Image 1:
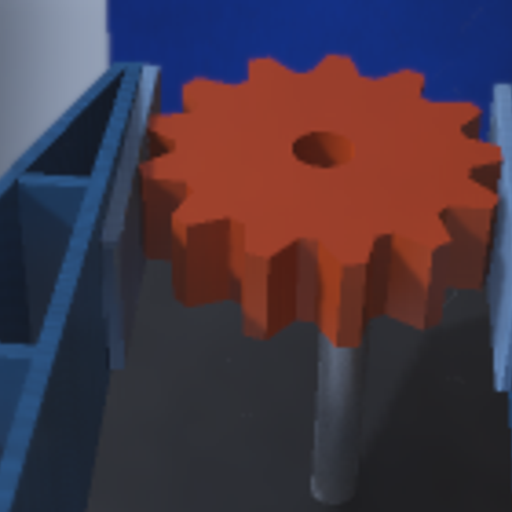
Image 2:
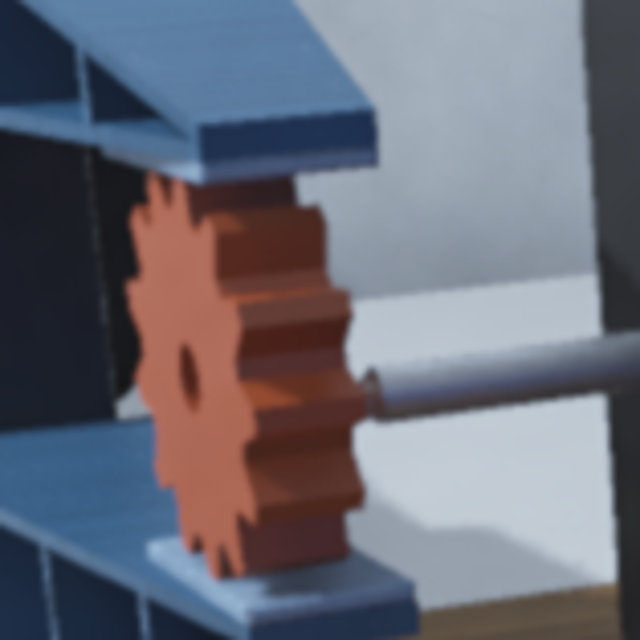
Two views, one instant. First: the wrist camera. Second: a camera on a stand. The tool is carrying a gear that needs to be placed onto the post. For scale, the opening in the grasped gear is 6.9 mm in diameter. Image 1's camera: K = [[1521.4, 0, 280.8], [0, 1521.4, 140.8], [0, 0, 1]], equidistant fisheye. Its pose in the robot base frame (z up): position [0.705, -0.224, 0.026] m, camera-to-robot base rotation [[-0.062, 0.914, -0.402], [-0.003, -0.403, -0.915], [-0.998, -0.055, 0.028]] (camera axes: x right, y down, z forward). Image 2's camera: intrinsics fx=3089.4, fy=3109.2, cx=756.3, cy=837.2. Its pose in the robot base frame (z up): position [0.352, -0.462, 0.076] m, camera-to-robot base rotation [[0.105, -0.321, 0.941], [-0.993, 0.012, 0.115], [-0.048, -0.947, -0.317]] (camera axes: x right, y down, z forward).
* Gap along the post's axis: 6.1 mm
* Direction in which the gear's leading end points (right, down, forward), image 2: [0.90, -0.18, 0.41]
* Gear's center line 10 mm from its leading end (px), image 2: x=197, y=377
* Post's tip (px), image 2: x=362, y=397
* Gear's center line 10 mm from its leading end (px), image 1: x=323, y=155
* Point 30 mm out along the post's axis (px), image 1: x=366, y=43
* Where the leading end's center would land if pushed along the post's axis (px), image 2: x=357, y=357
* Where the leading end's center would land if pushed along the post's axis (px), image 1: x=316, y=271
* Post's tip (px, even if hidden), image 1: x=350, y=270
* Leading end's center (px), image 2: x=297, y=365
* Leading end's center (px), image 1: x=319, y=229
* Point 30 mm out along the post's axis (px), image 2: x=60, y=437
